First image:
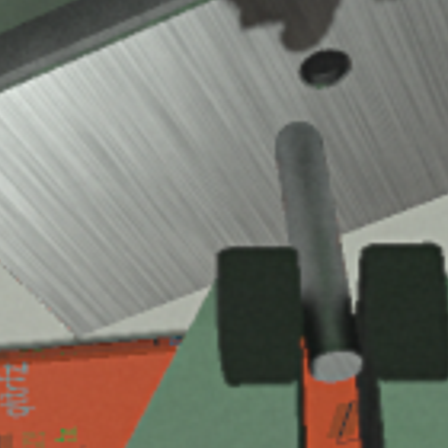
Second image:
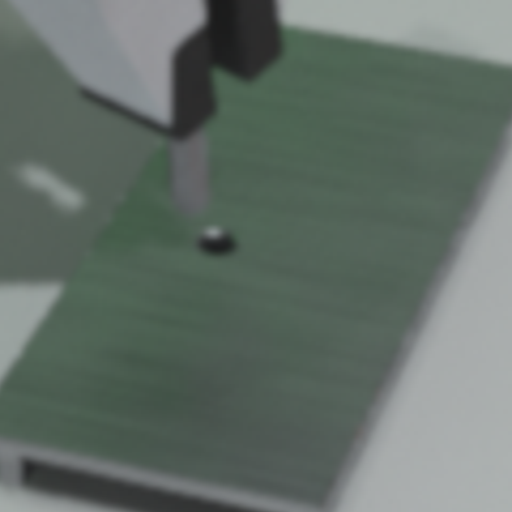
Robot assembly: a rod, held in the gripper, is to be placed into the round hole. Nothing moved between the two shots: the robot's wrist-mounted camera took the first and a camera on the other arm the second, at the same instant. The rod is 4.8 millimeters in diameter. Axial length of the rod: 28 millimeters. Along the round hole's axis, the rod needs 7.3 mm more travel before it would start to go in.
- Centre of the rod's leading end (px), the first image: [295, 128]
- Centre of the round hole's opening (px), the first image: [325, 69]
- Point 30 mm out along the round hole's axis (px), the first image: [396, 306]
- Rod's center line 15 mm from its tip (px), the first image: [315, 248]
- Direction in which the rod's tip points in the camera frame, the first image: [-0.10, -0.82, 0.56]
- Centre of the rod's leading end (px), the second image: [192, 210]
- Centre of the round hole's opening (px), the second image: [217, 242]
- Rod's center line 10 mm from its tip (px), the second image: [186, 145]
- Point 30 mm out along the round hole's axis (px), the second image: [213, 36]
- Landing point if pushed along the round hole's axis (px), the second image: [193, 259]
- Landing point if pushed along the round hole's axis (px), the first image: [281, 75]

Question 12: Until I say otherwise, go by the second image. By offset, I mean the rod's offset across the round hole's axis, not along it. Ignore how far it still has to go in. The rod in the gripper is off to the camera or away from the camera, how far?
To the camera, 3.4 mm.

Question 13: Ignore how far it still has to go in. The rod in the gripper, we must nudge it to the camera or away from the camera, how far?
Away from the camera, 3.4 mm.

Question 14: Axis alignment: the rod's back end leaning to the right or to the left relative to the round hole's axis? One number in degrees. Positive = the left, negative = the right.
2.7
